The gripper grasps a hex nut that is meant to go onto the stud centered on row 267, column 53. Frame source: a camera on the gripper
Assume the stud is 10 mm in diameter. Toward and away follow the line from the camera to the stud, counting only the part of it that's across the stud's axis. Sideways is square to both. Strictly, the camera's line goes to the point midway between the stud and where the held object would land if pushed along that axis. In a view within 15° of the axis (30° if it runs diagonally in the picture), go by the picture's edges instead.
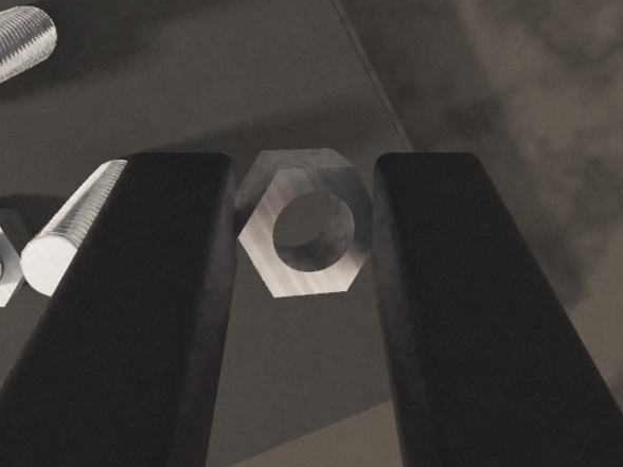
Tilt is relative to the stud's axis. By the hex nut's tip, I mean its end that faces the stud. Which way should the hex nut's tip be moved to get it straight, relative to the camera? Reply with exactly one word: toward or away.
toward

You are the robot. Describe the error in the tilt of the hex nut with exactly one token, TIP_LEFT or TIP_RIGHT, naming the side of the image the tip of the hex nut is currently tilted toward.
TIP_LEFT

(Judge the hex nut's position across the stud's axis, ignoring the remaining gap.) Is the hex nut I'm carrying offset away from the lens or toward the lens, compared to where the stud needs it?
It's offset toward the lens.

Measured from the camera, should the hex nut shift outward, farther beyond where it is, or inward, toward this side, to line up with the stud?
Outward

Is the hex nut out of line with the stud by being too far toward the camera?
Yes

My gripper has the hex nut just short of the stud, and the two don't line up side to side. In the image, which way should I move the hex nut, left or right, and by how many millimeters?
Left, 24.5 mm
